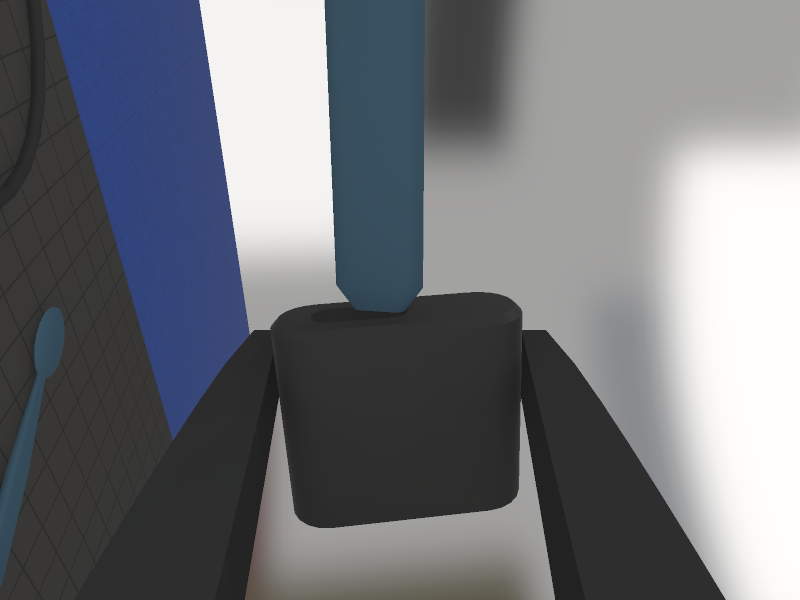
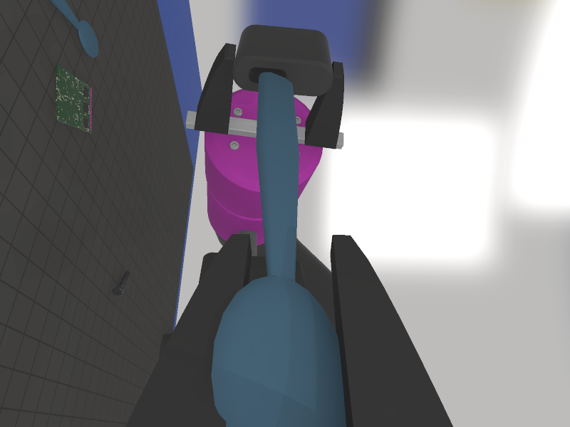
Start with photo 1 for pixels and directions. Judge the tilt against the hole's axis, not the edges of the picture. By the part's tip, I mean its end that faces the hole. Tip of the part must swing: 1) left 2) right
2
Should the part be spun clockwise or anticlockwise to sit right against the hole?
anticlockwise
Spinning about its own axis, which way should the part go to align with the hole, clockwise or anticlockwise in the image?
It should go anticlockwise.
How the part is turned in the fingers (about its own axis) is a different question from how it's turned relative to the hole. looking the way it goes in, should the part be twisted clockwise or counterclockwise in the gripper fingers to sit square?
counterclockwise
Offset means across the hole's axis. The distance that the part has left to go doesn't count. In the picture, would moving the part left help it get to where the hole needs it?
Yes
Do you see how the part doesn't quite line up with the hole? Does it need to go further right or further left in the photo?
It needs to go further left.
